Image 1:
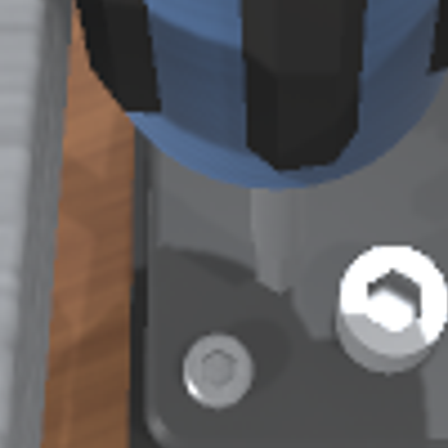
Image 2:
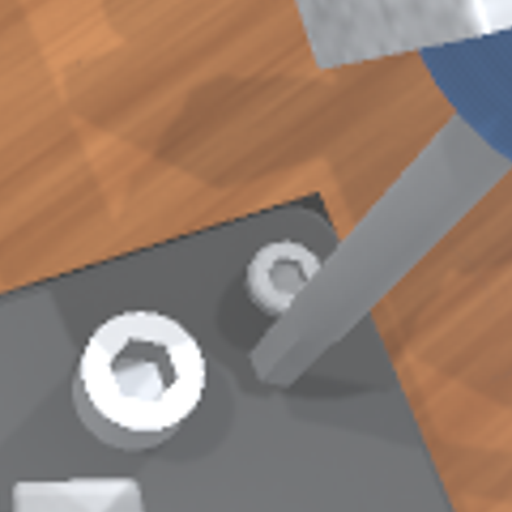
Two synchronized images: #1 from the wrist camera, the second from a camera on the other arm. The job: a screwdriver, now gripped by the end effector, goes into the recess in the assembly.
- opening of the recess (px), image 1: (394, 300)
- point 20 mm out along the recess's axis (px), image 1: (424, 227)
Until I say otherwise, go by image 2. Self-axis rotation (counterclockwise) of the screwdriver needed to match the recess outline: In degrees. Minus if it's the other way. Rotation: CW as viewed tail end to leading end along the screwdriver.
0
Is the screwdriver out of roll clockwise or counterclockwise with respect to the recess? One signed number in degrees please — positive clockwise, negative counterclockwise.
0
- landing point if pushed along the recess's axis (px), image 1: (279, 269)
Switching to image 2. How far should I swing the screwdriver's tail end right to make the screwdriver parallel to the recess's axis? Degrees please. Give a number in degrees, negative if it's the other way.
-4
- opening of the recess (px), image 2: (143, 370)
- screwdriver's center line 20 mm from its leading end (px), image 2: (368, 262)
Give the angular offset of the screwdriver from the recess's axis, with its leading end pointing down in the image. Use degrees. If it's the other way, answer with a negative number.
1
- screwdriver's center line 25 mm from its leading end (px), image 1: (278, 170)
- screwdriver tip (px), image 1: (279, 268)
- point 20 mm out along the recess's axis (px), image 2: (195, 279)
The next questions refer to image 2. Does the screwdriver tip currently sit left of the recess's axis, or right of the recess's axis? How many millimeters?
9.0 mm right
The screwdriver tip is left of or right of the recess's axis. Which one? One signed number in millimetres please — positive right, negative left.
9.0
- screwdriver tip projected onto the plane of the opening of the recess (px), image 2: (275, 362)
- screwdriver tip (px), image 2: (276, 361)
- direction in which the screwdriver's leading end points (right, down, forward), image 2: [-0.15, 0.34, 0.93]
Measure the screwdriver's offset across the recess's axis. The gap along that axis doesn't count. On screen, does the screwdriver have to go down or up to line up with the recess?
Down
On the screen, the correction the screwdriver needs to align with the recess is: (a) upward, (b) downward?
(b) downward
